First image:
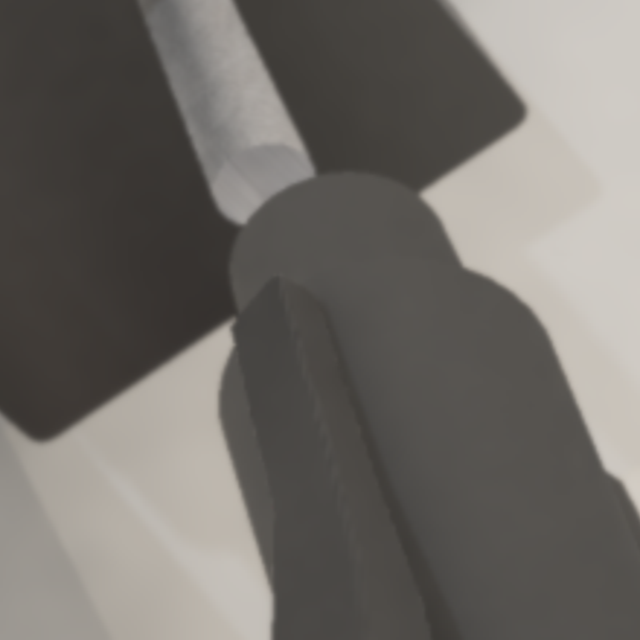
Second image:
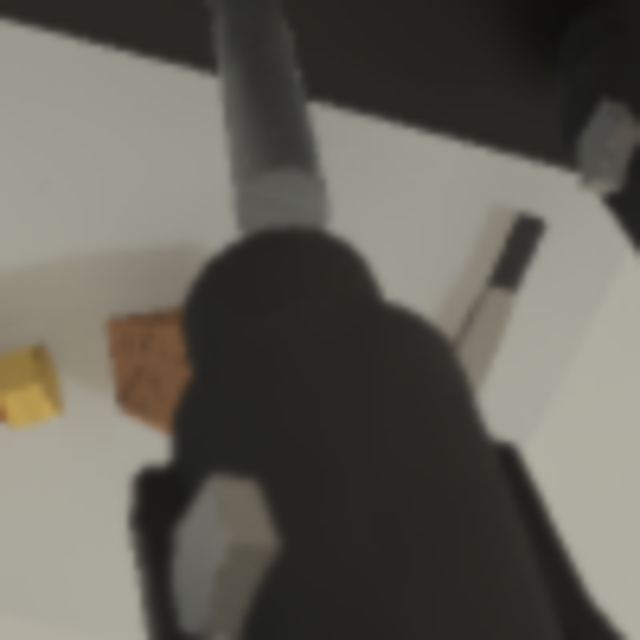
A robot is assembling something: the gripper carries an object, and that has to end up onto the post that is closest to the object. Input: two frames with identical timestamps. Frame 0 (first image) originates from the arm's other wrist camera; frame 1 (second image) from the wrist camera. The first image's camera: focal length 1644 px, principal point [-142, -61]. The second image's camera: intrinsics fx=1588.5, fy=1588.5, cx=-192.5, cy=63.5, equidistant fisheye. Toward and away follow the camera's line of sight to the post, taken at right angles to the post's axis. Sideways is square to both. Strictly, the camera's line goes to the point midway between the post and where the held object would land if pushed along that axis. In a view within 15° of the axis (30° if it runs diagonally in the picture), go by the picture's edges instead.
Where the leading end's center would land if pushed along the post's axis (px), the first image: [294, 168]
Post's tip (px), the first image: [264, 185]
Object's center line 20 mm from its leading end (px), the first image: [405, 447]
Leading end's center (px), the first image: [338, 263]
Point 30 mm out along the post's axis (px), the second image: [315, 421]
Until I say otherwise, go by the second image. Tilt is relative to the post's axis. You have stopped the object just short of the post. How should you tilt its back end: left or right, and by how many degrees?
Left, 7°
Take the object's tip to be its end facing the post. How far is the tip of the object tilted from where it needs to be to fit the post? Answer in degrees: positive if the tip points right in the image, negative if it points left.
-7°
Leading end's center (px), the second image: [279, 312]
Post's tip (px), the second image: [283, 212]
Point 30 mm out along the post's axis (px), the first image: [385, 461]
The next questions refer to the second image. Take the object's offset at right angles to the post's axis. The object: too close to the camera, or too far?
Too far
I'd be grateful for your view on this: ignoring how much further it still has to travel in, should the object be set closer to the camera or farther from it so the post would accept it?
closer
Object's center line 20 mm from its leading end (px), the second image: [335, 468]
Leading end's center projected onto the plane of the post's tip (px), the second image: [269, 238]
